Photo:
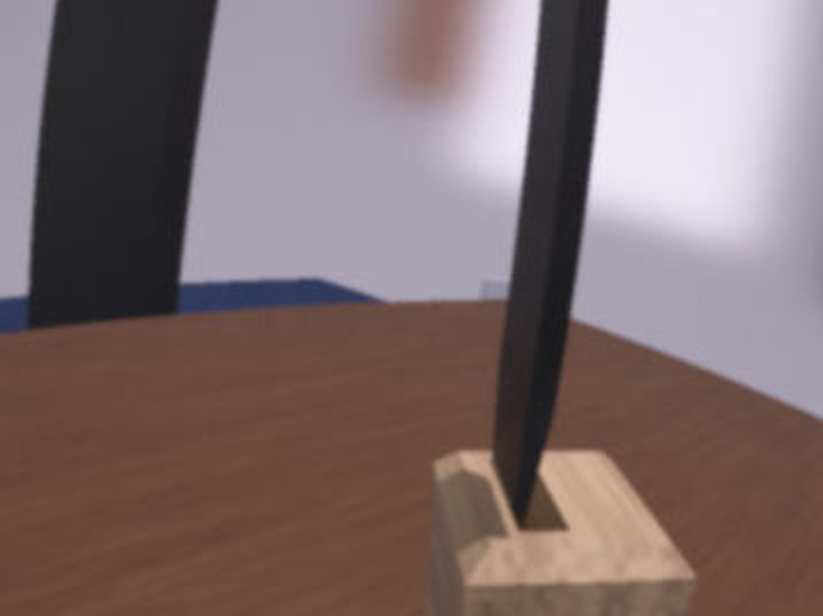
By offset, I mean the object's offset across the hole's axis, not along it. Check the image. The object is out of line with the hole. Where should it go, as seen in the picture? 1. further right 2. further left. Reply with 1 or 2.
1

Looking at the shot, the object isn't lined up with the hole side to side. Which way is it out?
Left

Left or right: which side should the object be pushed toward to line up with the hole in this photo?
right

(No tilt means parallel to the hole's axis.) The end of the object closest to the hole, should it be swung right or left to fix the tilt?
It should be swung right.

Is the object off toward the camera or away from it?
toward

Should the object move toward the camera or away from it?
away

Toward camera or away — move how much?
3.6 mm away from the camera.
